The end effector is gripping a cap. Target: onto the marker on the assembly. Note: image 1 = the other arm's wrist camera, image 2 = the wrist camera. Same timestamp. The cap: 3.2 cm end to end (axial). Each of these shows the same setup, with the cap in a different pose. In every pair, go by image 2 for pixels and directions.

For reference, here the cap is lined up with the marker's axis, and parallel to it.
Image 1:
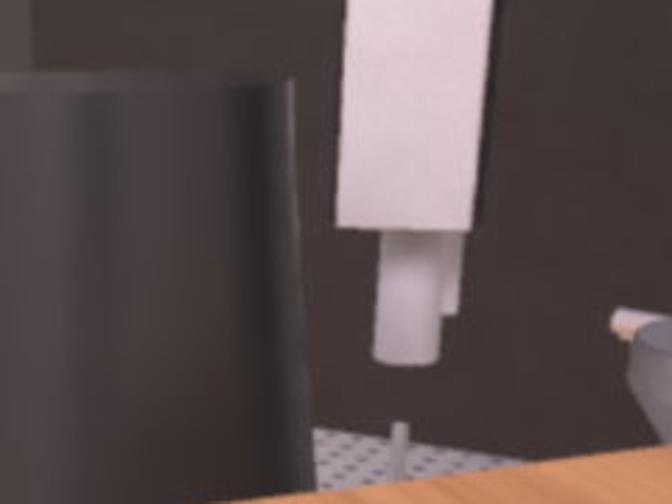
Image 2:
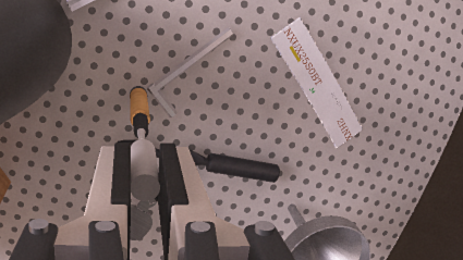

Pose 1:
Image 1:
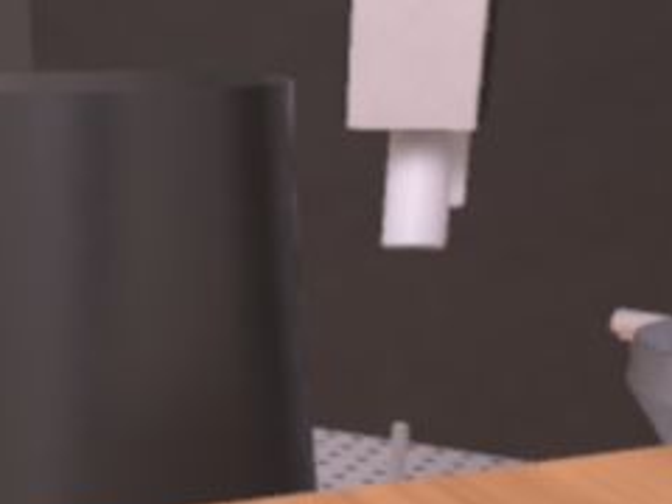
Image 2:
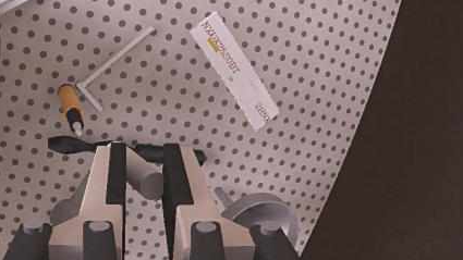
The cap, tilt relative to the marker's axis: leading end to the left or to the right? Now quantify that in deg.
left, 13°
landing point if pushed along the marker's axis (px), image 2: (104, 130)
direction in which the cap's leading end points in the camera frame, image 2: [-0.38, -0.30, 0.88]

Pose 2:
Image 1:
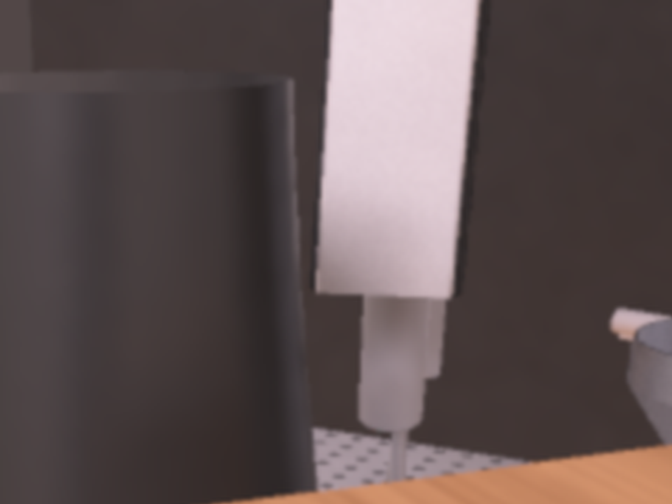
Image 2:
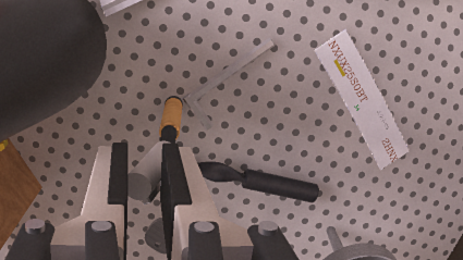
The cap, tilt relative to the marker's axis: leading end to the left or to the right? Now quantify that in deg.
right, 13°
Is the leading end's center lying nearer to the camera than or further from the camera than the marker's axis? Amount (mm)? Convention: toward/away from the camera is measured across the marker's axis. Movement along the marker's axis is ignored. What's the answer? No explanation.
nearer, 1.6 mm
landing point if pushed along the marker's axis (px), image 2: (165, 151)
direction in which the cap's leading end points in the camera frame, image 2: [0.39, -0.30, 0.87]

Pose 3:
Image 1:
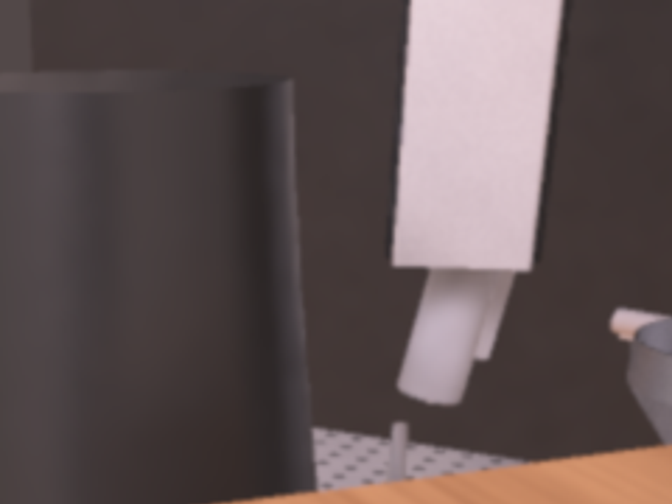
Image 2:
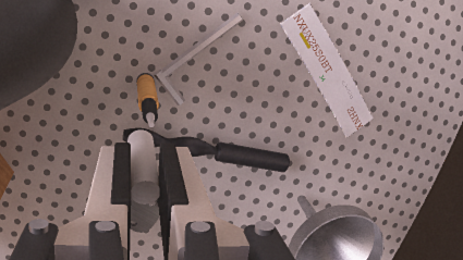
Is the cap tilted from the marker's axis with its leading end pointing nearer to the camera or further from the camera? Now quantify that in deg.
nearer, 11°
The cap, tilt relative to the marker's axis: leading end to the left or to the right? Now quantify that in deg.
left, 1°
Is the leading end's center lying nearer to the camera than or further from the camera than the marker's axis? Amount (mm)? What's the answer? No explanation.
further, 3.5 mm
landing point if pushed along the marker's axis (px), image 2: (140, 134)
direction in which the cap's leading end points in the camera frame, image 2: [0.01, -0.51, 0.86]

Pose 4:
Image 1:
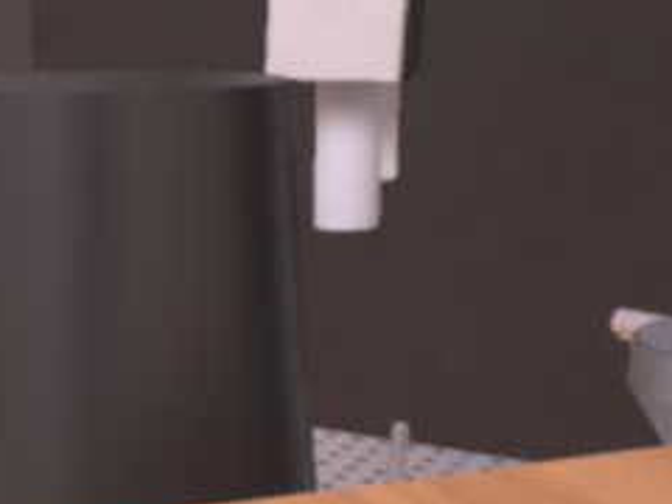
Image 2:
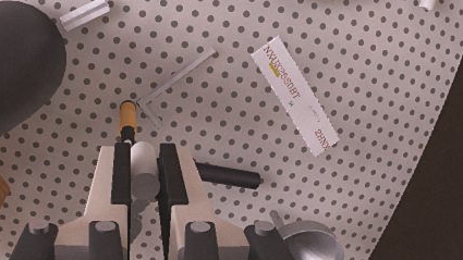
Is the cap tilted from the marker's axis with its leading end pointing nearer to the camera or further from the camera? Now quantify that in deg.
further, 2°
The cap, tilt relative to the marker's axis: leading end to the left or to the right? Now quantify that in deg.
0°
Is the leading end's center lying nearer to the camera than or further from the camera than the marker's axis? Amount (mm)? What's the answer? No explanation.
nearer, 10.4 mm
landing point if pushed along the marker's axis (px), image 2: (140, 128)
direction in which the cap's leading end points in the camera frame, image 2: [0.04, -0.29, 0.96]

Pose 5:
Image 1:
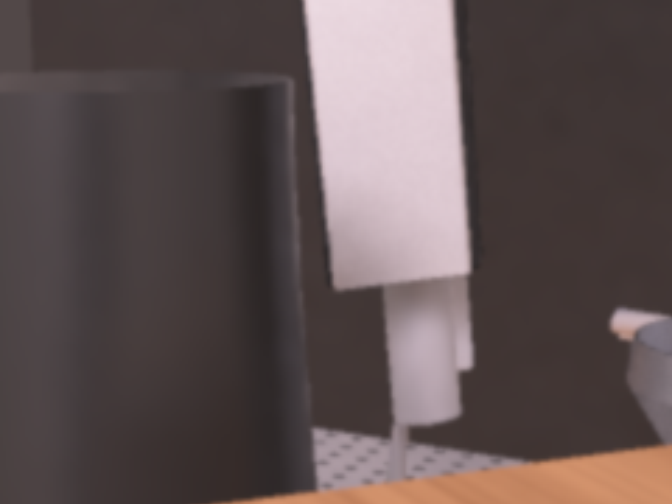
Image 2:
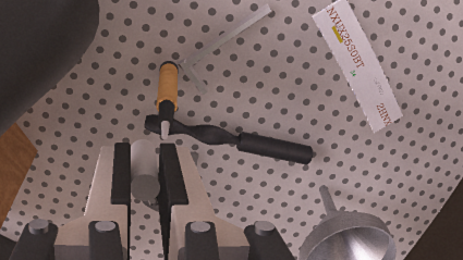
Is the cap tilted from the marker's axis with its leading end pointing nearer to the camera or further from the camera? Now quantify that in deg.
further, 10°
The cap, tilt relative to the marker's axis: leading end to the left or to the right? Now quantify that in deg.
left, 5°
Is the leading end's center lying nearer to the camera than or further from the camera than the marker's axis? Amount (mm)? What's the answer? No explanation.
further, 4.7 mm
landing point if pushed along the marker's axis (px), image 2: (143, 145)
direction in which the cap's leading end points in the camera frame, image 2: [0.04, -0.33, 0.94]
